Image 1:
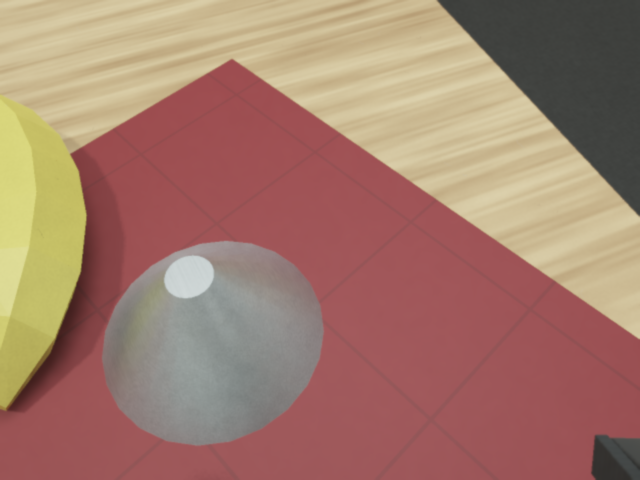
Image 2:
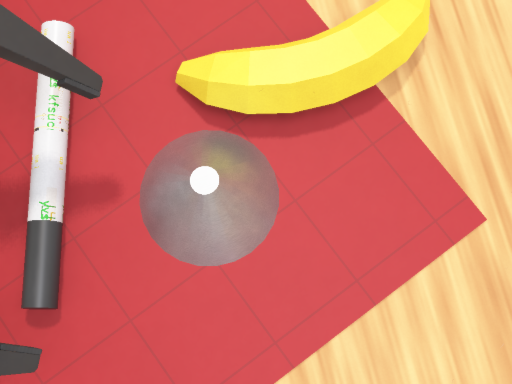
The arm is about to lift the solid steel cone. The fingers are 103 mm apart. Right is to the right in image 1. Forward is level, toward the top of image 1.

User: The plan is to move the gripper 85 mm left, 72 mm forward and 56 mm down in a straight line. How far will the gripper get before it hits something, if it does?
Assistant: About 88 mm
